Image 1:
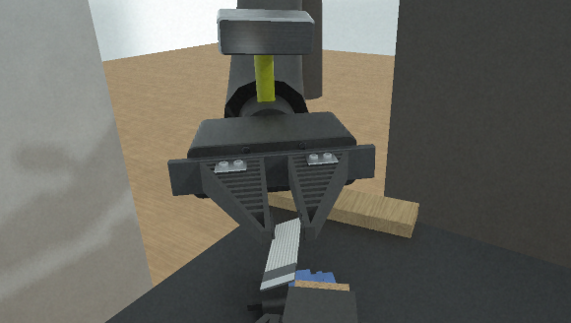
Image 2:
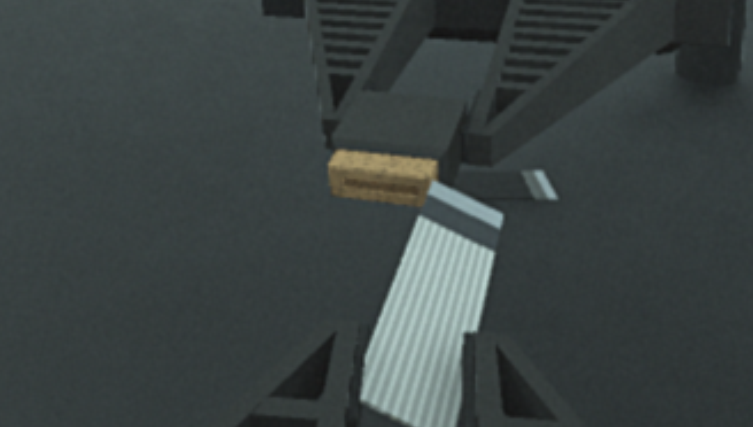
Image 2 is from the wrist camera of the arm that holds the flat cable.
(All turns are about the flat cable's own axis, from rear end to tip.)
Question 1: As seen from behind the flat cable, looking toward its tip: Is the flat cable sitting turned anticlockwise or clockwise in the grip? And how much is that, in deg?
Clockwise, 19°
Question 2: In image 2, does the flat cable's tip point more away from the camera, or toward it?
Away
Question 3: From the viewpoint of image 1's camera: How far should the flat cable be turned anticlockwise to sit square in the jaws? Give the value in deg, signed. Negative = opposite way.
-19
